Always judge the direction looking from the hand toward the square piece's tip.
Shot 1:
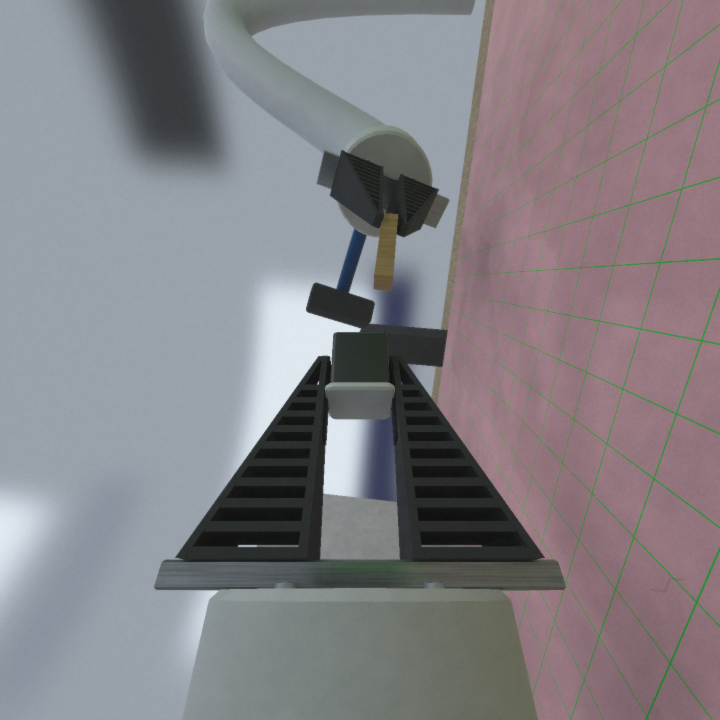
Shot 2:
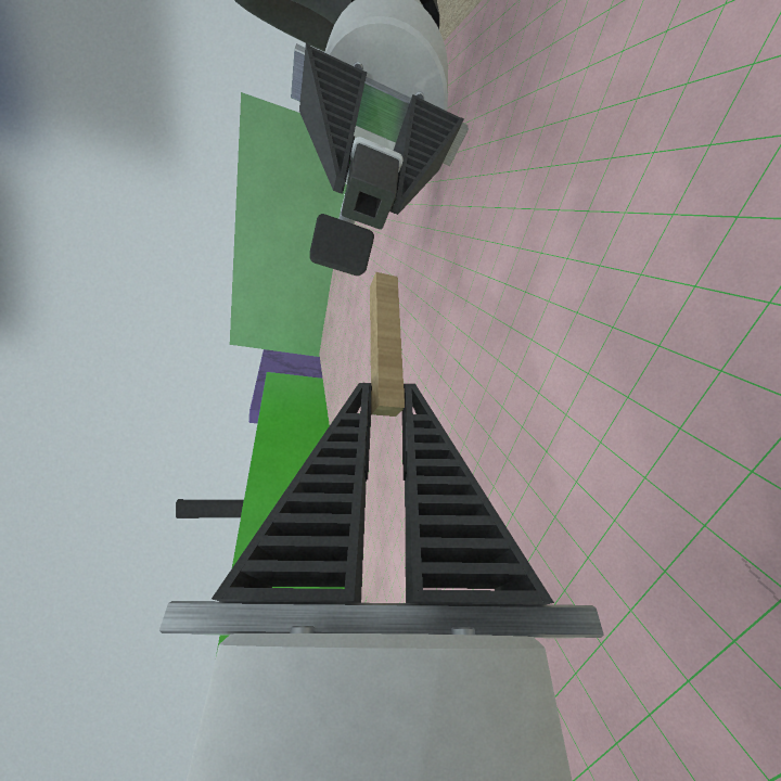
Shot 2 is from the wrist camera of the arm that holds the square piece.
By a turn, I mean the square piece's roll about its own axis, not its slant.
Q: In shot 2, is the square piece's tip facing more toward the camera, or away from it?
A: Away
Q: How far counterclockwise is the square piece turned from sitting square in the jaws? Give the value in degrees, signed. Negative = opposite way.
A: -18.1
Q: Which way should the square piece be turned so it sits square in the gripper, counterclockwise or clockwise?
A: Counterclockwise
